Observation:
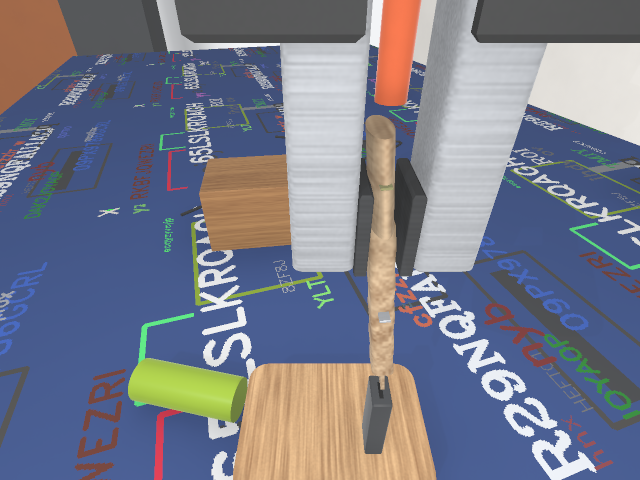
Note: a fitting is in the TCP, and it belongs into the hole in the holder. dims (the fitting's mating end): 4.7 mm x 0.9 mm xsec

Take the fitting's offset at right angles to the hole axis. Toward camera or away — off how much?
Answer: 3.1 mm toward the camera.
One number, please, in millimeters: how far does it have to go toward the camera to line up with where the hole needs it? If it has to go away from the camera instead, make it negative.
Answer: -3.1 mm
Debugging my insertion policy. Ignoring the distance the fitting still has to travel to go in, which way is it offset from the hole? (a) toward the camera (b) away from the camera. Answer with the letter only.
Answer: a
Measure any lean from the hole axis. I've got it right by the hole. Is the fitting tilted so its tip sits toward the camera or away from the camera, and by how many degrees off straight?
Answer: Tip toward the camera, 1.8°
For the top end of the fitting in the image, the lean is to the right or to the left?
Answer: left
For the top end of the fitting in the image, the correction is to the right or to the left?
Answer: right
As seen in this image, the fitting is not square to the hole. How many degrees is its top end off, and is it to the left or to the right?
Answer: 6.3 degrees, to the left
